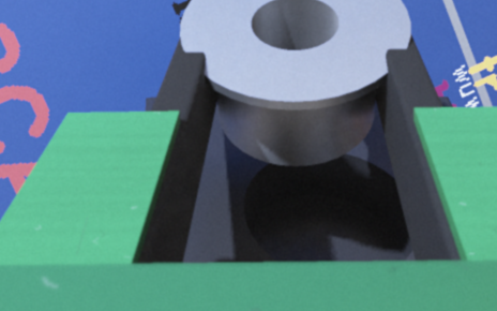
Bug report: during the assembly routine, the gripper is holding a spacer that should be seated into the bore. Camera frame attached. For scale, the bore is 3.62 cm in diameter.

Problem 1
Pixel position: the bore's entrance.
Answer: (331, 210)
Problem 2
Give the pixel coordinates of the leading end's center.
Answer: (296, 107)
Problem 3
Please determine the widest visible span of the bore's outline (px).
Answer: 177 px
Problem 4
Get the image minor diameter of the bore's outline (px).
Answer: 128 px
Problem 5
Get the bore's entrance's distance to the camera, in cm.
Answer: 16.8 cm
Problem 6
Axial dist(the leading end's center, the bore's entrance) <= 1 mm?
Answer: No
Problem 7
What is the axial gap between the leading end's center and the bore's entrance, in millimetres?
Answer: 15 mm
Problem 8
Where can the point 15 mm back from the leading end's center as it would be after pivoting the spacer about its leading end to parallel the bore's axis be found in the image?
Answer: (305, 48)
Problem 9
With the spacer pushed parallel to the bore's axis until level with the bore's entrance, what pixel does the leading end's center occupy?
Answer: (288, 159)
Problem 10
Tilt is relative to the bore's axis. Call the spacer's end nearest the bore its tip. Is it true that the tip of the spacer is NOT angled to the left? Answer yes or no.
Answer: yes
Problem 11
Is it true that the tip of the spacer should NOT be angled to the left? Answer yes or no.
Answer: no
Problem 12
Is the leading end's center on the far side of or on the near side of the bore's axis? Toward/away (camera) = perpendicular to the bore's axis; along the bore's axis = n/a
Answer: Far side
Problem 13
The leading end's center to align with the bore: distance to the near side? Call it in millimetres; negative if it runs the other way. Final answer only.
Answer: 13
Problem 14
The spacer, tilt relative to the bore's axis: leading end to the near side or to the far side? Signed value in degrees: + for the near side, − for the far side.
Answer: -6
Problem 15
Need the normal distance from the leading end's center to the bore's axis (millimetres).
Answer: 17 mm
